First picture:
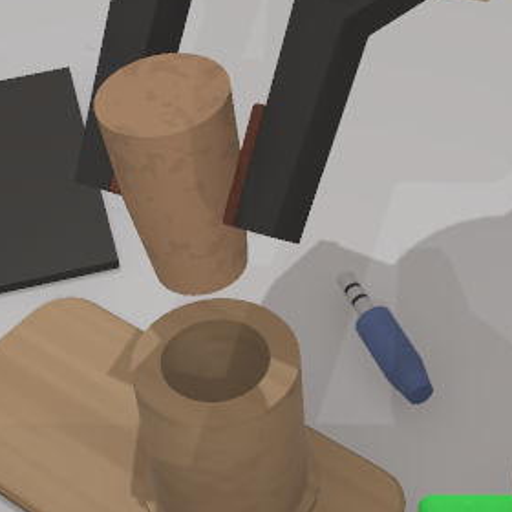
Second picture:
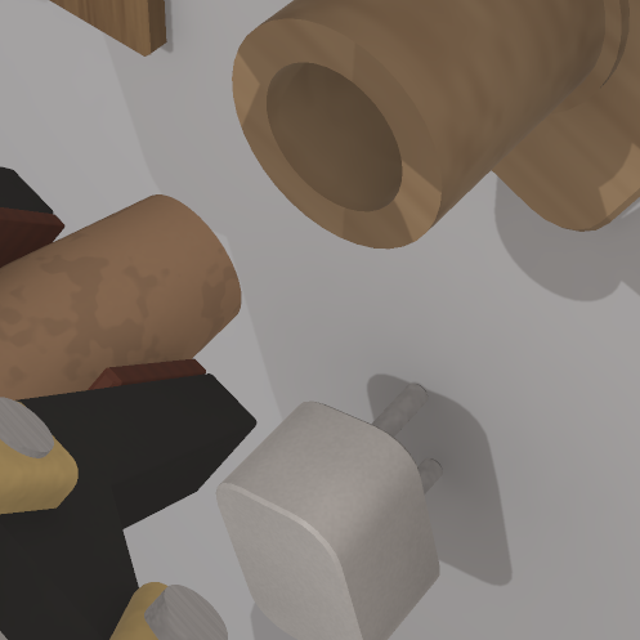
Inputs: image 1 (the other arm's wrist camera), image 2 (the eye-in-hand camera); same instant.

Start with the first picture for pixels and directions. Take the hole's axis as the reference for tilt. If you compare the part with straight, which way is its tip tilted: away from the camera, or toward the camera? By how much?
Toward the camera, 3 degrees
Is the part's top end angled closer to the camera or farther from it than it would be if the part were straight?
It's angled farther from the camera.
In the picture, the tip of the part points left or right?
right
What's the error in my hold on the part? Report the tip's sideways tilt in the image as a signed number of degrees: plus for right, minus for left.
4°
